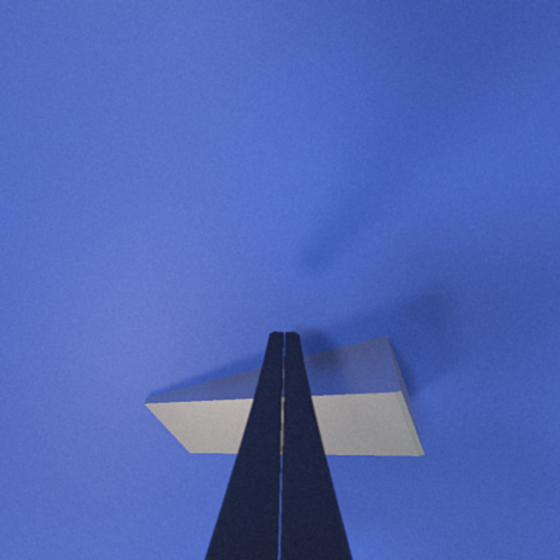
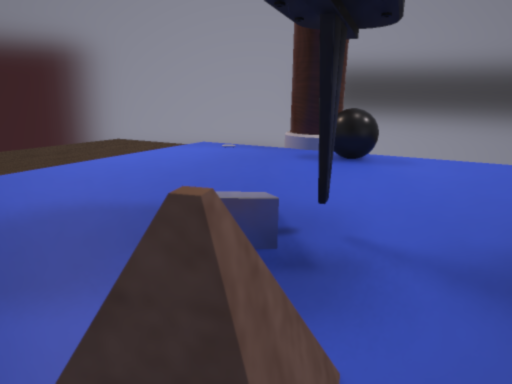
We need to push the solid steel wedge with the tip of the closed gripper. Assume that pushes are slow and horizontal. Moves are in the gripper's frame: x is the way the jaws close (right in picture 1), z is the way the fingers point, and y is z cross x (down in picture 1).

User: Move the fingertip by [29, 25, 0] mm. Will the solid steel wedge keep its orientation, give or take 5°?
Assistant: No.
